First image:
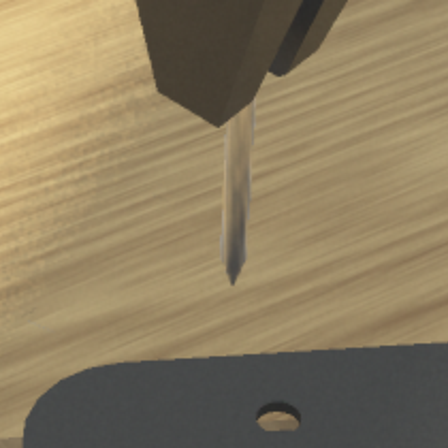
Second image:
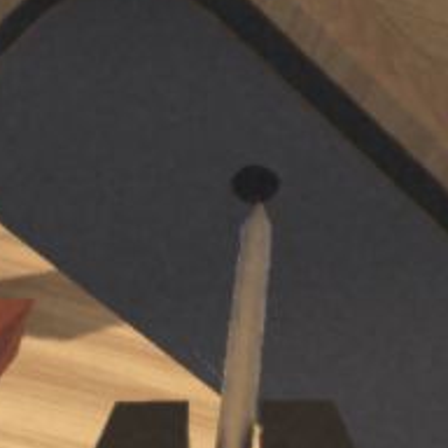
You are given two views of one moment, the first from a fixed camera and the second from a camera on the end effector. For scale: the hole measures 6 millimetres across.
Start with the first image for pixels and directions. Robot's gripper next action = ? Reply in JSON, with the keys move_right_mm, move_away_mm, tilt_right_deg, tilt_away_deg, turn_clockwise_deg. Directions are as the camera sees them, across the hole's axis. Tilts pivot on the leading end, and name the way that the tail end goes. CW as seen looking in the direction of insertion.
{"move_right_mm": 7.3, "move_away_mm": -4.9, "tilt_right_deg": 0, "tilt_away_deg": 6, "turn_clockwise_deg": 0}
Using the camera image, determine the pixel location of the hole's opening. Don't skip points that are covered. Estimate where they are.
[279, 416]
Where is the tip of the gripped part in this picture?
[232, 284]
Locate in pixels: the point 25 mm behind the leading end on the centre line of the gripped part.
[239, 134]
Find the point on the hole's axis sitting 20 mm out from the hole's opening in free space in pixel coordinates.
[289, 301]
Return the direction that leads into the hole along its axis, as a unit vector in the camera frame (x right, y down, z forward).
[-0.01, 0.64, 0.77]
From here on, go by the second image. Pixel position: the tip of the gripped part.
[259, 204]
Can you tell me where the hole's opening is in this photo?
[255, 186]
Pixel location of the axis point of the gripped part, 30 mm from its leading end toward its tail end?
[239, 390]
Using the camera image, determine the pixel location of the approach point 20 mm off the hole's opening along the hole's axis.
[258, 278]
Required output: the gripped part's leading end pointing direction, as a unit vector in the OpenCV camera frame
[0.08, -0.57, 0.82]
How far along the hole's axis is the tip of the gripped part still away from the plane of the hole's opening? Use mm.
18.0 mm
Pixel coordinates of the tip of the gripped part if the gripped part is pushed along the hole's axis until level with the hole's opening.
[256, 125]
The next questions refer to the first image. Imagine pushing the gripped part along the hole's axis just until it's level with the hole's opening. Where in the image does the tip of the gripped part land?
[226, 387]
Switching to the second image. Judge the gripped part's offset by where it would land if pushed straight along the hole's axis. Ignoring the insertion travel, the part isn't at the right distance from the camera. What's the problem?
It's too close to the camera.
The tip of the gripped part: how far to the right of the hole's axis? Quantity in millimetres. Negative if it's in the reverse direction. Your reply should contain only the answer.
0.5
